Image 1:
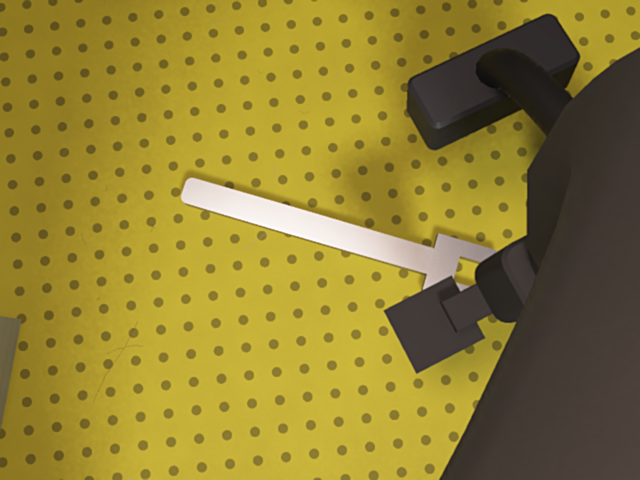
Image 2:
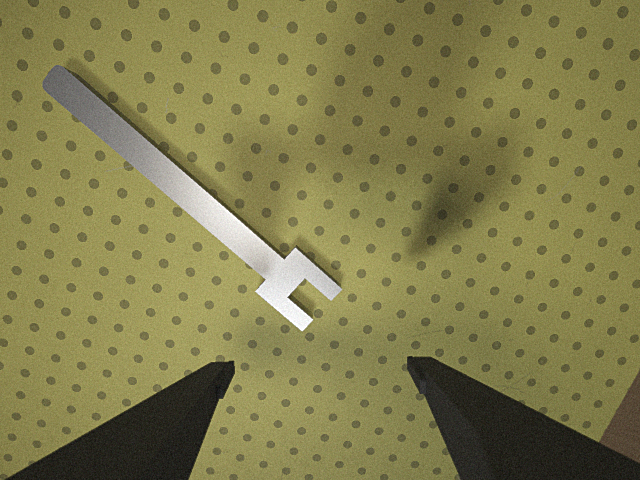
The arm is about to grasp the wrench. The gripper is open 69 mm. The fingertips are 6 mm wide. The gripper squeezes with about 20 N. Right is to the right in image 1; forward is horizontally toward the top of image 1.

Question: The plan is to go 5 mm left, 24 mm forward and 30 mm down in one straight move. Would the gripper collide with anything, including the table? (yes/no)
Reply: no
